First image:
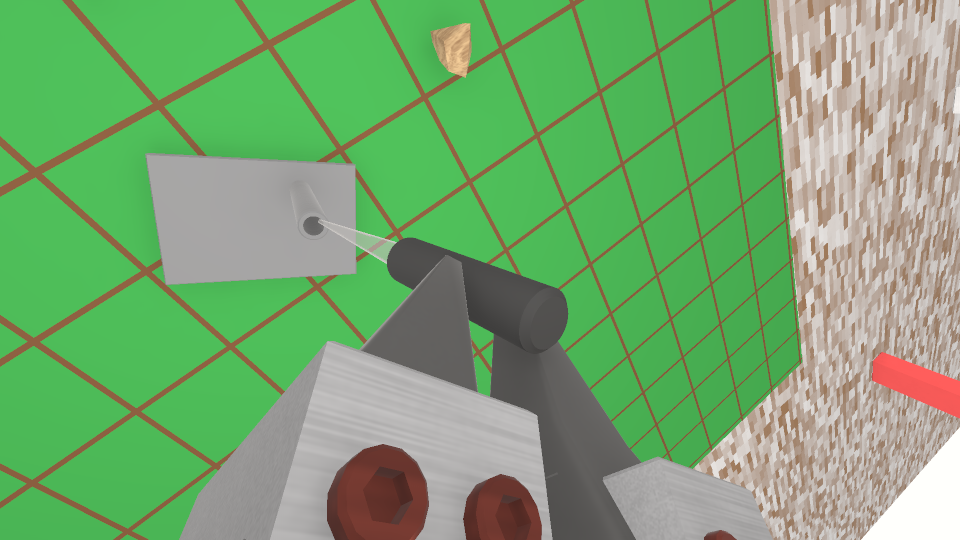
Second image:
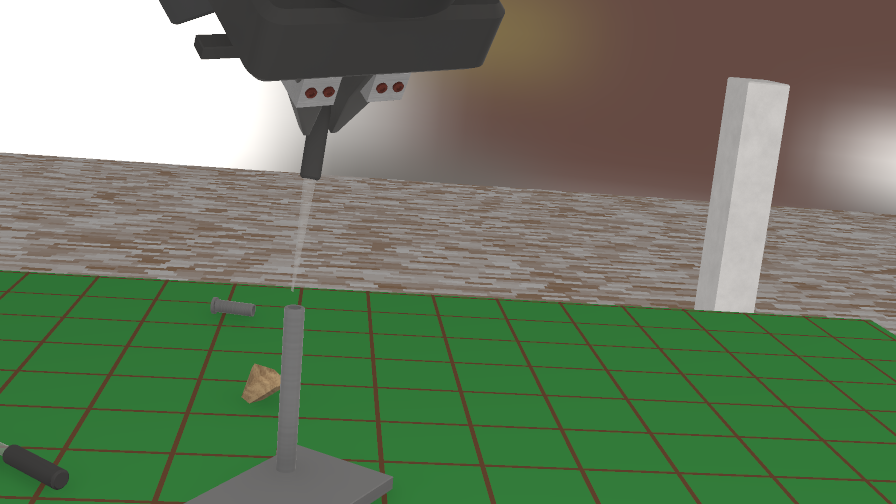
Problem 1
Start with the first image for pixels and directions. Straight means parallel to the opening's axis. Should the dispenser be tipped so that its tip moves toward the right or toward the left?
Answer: Its tip should move toward the right.
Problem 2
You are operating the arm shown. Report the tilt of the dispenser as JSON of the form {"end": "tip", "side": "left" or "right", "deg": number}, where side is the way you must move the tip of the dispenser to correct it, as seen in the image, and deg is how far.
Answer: {"end": "tip", "side": "right", "deg": 14}
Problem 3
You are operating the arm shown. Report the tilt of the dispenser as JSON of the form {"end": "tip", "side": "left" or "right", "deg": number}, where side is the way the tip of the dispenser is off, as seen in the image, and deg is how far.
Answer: {"end": "tip", "side": "left", "deg": 14}
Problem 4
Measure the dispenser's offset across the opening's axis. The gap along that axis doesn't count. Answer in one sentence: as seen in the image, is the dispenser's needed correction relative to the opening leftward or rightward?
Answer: Its needed correction is leftward.
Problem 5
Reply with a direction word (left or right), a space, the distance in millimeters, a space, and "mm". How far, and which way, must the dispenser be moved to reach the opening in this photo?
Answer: left 2 mm
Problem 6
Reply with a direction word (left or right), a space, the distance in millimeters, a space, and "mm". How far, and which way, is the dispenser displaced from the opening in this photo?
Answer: right 2 mm
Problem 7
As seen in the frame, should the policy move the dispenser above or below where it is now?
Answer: Below
